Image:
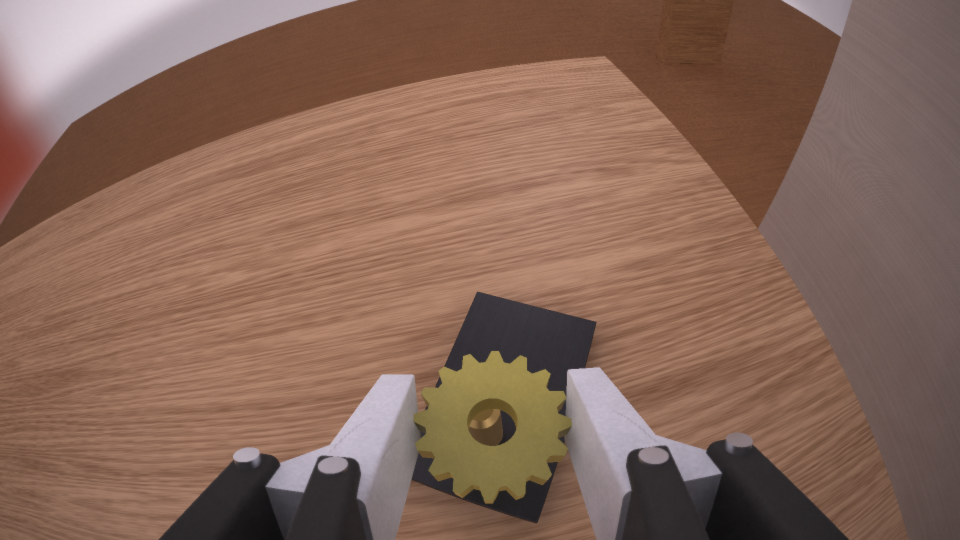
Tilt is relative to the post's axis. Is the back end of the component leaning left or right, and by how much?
Right, 3°
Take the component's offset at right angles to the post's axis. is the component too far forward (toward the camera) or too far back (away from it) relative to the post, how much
too far forward, 10.7 mm
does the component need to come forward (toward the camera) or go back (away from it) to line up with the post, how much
back, 10.7 mm
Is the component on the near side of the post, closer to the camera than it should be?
Yes
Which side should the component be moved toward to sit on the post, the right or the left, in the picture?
left
